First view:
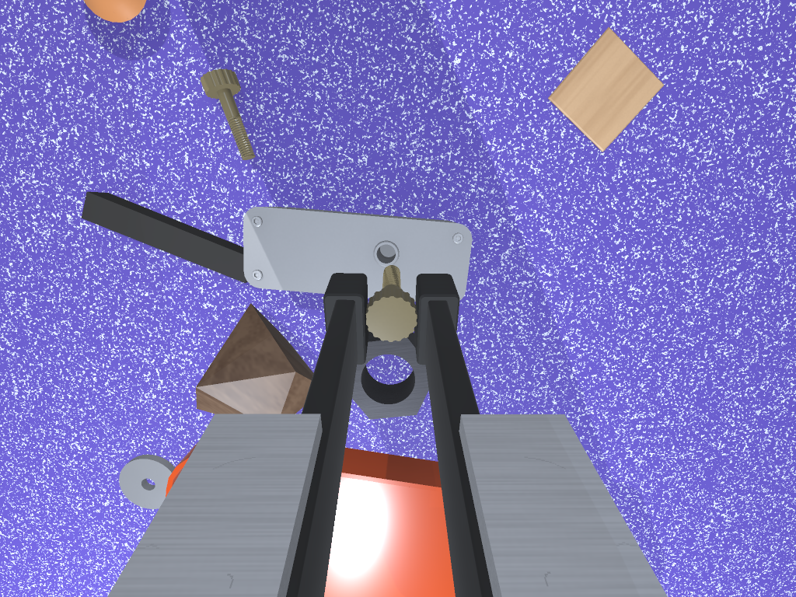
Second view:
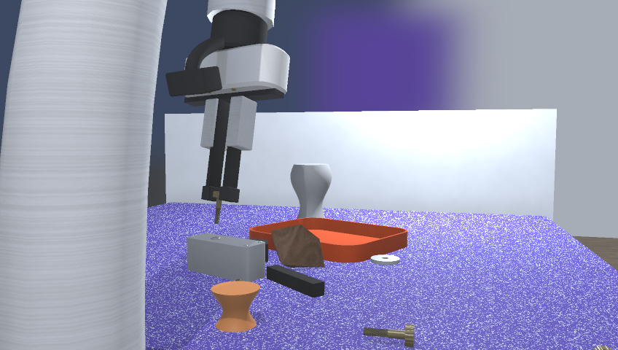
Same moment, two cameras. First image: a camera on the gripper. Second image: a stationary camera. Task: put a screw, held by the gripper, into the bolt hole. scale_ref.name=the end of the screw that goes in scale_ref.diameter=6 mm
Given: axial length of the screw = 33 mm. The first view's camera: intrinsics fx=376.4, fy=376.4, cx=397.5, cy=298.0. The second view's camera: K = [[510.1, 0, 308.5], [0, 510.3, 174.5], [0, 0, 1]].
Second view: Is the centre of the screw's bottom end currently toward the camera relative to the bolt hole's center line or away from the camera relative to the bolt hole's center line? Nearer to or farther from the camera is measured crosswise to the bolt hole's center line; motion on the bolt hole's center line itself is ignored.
away
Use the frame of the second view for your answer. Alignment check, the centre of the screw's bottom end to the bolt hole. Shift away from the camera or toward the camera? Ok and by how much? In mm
toward, 5.4 mm
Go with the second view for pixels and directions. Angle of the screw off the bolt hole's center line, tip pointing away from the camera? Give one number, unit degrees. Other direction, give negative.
-11
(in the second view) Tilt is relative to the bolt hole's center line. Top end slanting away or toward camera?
away
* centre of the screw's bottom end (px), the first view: [391, 272]
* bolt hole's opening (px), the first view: [386, 254]
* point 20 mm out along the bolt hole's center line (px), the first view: [383, 261]
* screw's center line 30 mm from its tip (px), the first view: [391, 313]
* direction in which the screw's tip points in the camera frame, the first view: [-0.01, -0.45, 0.89]
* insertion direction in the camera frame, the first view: [0.02, -0.23, 0.97]
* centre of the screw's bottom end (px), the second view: [216, 223]
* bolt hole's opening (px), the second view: [215, 237]
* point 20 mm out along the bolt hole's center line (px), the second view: [215, 218]
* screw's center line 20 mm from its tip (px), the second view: [218, 204]
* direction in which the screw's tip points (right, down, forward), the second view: [-0.09, 0.99, -0.14]
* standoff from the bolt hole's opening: 13.3 mm
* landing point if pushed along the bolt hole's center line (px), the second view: [216, 236]
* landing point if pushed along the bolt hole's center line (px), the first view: [393, 266]
